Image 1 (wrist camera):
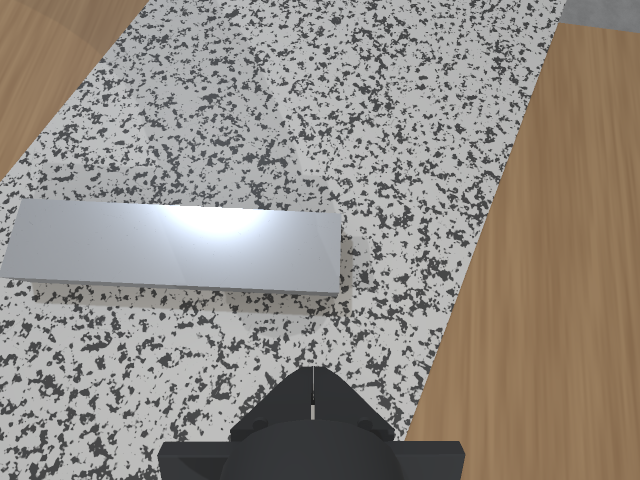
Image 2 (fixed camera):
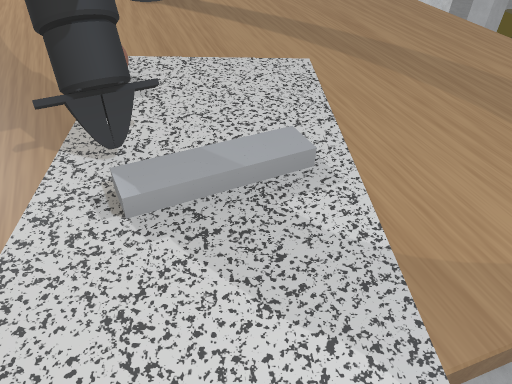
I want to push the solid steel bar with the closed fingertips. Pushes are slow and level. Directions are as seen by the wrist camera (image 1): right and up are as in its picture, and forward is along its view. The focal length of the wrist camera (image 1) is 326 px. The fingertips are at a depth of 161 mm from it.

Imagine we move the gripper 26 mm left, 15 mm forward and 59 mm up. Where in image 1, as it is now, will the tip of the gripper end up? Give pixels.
(265, 249)

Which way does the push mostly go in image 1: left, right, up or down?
up

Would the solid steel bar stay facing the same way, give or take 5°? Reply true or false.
false

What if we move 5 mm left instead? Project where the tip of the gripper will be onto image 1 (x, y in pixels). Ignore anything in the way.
(302, 369)

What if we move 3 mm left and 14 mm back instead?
(306, 381)

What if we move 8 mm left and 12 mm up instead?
(297, 345)

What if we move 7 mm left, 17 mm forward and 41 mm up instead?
(300, 281)
